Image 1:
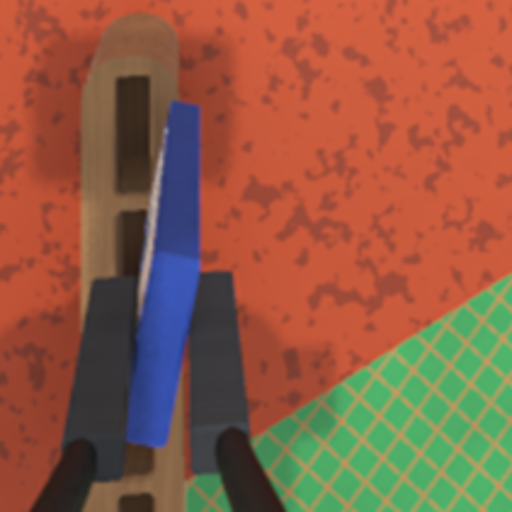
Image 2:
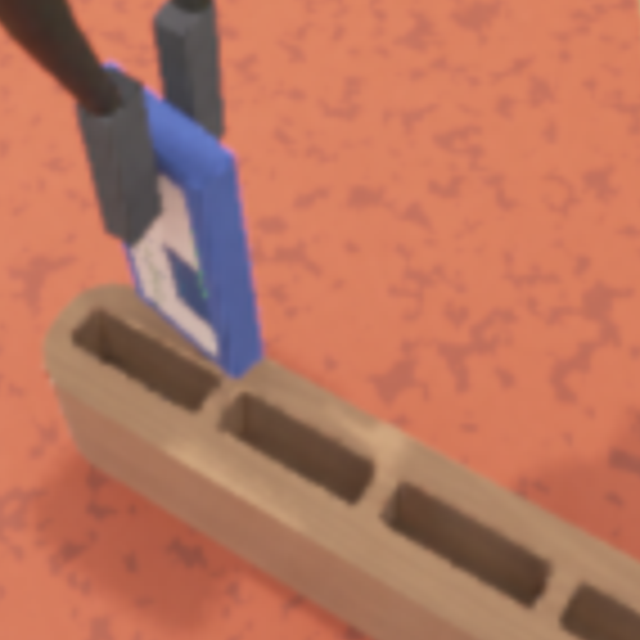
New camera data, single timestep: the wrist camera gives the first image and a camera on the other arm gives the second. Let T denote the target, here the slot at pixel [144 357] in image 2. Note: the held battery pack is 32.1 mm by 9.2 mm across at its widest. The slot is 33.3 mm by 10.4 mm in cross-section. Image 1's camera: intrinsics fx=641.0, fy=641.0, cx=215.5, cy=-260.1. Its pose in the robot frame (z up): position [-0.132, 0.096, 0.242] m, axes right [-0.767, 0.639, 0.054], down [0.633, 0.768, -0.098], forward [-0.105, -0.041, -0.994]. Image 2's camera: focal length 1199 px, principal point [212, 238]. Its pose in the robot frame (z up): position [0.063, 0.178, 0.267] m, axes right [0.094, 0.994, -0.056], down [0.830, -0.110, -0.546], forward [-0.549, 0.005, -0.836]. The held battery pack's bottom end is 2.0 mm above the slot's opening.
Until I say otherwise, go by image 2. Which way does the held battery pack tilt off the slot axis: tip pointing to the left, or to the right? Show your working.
Tip at [199, 323]
50 mm back along its center line: [168, 189]
If it were straight, that would be at [181, 188]
The difference has a component of 13.3 px to the left
At about 5.54 px/mm, that's 13.3 / 5.54 = 2.4 mm
Its back end leans asin(2.4 / 50) = 3° that way, so its tip points to the right
Answer: right
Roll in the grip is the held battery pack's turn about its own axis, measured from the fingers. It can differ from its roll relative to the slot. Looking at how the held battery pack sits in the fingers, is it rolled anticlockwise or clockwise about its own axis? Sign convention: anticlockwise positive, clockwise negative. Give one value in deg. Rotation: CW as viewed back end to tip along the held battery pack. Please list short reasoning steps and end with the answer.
Across its tip, its midline runs from [187, 334] to [212, 312]
Square in the fingers, that would run from [190, 336] to [209, 310]
So it's rolled about 13° clockwise
Answer: -13
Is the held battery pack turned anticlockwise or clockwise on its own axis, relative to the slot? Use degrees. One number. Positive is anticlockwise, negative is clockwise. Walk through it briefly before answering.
Across its tip, its midline runs from [187, 334] to [212, 312]
Matched to the slot, that would run from [189, 336] to [209, 310]
So it's rolled about 13° clockwise
Answer: -13
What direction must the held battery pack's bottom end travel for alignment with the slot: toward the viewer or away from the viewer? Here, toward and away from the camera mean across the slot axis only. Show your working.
Image 2: tip at [199, 323], slot at [144, 357]
Image 1: tip at [174, 158], slot at [133, 135]
Let g be the gap along the axis, d the offset away from image 2's camera, and s the offset to the right in image 2
s ≈ 12.9 mm
In image 2 it looks 4.5 mm out along the axis: 0.47 g + 0.88 d - 0.05 s = 4.5
In image 1 it looks 4.6 mm out along the axis: 0.44 g - 0.71 d + 0.55 s = 4.6
Solving: g = 2.0 mm, d = 4.8 mm
Answer: toward
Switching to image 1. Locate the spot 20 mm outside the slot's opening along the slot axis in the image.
[127, 173]
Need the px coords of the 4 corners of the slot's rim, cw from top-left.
[115, 77], [150, 75], [151, 193], [115, 195]
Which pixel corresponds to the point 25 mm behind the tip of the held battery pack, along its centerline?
[170, 208]
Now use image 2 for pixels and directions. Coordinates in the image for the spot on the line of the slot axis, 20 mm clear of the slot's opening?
[134, 311]
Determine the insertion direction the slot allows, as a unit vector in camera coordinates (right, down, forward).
[0.06, 0.55, 0.84]
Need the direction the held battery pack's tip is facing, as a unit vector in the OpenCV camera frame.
[0.10, 0.54, 0.83]
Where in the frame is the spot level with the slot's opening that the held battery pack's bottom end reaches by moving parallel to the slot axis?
[200, 327]
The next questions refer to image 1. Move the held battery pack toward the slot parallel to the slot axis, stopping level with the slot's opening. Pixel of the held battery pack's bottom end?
[174, 155]
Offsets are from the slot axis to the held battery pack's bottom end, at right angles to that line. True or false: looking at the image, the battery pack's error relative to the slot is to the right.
True
